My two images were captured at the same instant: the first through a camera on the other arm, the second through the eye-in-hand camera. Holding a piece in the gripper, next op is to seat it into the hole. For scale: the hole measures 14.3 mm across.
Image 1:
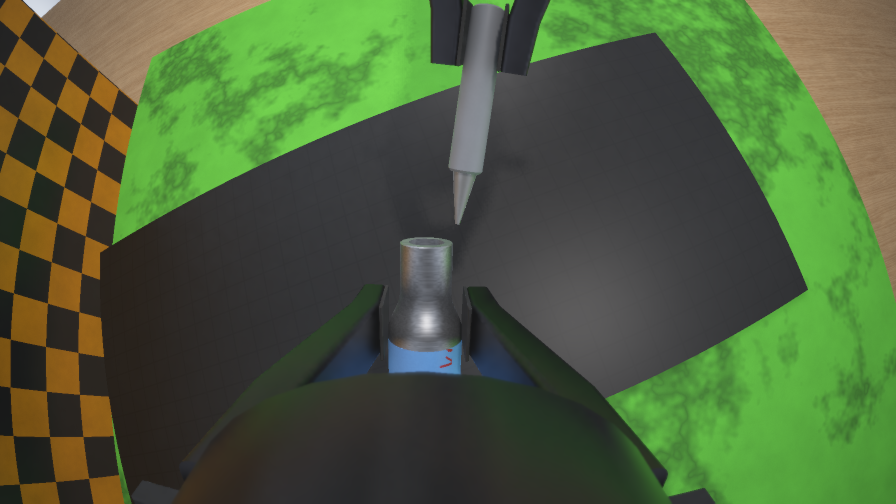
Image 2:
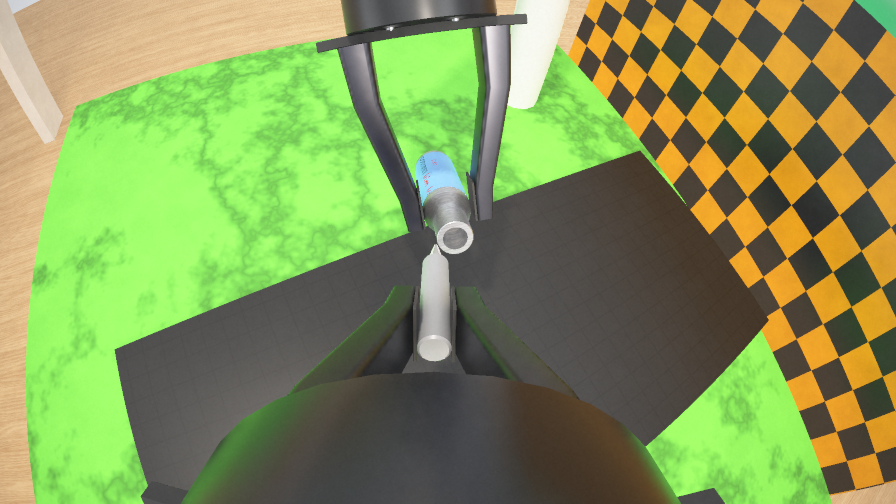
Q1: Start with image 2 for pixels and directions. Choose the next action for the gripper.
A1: Swing the piece's rear end 5.7° to the right and 4.0° further from the camera, pivoting on its tip. Move the piece 11.6 mm to the right and 3.2 mm further from the camera. Then push it straight in.
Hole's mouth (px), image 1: [426, 242]
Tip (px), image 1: [457, 223]
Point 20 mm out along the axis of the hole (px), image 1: [427, 192]
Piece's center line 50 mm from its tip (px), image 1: [475, 96]
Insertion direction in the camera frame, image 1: [-0.03, 0.98, 0.22]
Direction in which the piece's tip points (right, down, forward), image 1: [-0.14, 0.95, 0.27]
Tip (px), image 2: [435, 245]
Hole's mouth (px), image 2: [455, 238]
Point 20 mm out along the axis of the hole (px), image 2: [460, 256]
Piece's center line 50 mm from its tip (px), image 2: [434, 296]
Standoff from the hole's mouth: 8.0 mm
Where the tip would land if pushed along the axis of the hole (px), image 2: [434, 238]
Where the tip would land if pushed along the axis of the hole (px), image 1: [456, 243]
